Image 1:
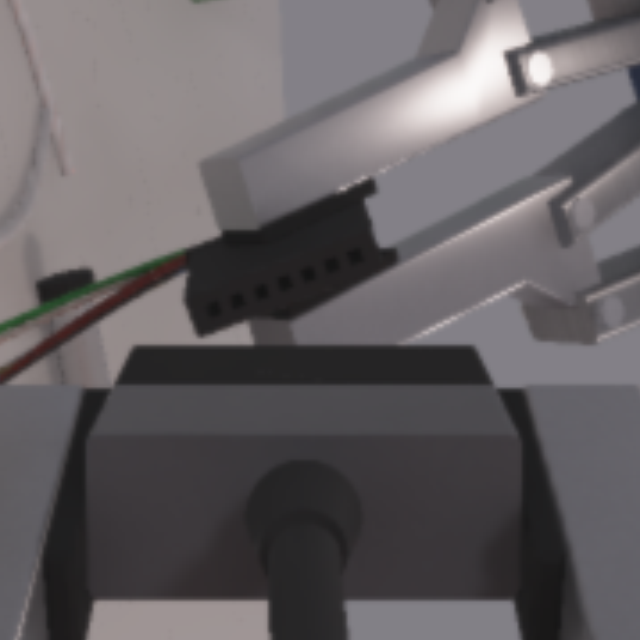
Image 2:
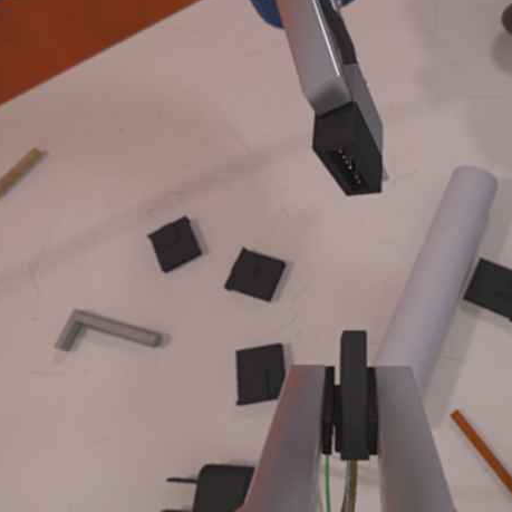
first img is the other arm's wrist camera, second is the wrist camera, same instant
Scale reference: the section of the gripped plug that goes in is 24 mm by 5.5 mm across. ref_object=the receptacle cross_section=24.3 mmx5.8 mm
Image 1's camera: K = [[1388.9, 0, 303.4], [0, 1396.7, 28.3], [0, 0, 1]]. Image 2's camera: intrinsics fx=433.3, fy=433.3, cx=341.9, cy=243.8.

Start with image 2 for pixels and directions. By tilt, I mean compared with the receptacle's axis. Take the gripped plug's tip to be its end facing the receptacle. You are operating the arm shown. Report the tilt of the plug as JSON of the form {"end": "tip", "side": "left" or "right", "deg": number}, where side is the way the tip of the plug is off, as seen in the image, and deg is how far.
{"end": "tip", "side": "left", "deg": 2}
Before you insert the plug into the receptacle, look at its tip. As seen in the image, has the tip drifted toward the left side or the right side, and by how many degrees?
The left side, 2 degrees
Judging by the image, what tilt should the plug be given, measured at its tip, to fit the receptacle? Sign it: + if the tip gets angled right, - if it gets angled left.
2°
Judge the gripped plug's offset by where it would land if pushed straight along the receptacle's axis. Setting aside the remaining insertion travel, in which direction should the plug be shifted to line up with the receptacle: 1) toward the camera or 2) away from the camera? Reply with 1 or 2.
1
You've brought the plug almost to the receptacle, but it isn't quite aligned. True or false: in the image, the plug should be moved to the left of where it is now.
True
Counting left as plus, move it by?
2.4 mm
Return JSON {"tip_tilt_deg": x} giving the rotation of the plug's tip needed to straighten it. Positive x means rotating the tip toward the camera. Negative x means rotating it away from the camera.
{"tip_tilt_deg": -2}
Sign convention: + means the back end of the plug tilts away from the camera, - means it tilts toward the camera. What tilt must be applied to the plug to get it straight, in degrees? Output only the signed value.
-2
